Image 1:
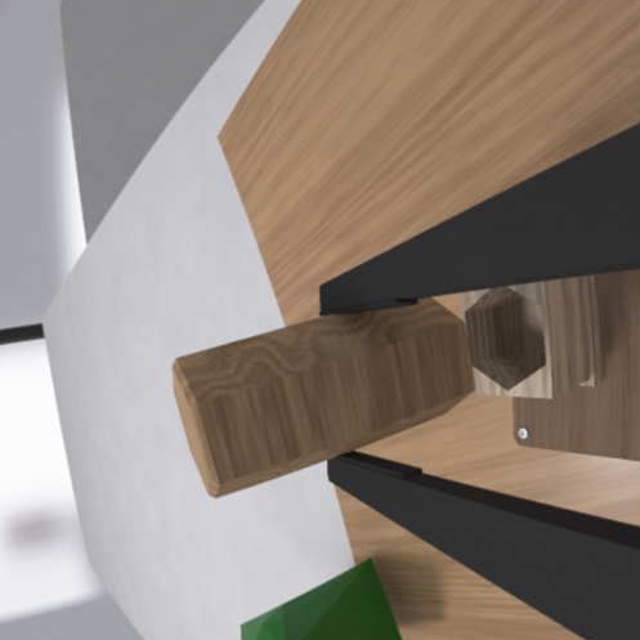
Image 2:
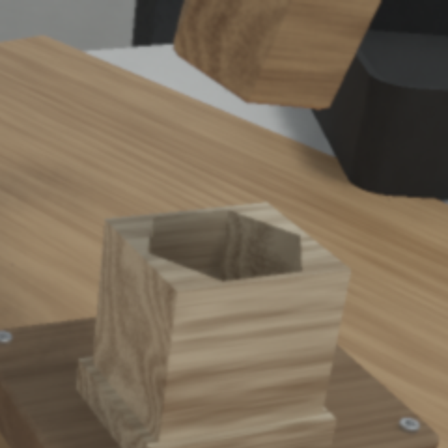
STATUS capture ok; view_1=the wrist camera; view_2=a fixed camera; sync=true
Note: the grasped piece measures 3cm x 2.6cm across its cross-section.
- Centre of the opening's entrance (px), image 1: (503, 336)
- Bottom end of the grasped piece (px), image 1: (438, 351)
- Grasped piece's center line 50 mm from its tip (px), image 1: (239, 417)
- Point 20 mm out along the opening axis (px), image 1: (465, 345)
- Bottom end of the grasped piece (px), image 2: (251, 63)
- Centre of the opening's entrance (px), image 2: (225, 243)
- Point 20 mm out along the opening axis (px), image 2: (241, 131)
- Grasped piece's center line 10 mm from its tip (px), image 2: (275, 6)
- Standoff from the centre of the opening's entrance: 31.3 mm
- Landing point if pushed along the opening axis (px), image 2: (225, 243)
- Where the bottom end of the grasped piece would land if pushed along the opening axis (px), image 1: (503, 336)

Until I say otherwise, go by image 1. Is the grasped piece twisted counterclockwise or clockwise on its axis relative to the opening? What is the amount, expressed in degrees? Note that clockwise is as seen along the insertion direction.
0.0°

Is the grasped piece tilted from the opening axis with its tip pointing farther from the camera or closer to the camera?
Closer

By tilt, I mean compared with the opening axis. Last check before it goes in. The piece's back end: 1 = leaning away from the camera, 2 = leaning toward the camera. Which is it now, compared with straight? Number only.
1

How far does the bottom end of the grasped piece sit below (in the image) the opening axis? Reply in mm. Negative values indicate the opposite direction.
0.0
